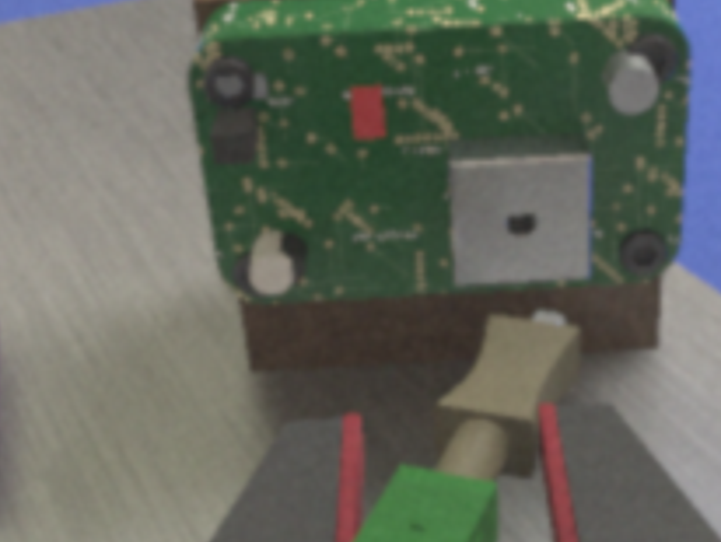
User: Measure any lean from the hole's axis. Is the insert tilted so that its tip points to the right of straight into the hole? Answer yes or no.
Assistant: yes

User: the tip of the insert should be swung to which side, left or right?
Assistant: left

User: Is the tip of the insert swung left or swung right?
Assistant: It's swung right.

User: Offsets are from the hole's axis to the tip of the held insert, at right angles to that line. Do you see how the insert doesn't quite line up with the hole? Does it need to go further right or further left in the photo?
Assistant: It needs to go further left.

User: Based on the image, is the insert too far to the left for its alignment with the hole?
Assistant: No

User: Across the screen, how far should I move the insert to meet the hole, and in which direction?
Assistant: 1.3 mm to the left

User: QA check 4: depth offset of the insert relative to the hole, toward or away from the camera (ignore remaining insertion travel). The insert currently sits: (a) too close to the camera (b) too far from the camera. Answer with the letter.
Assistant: b
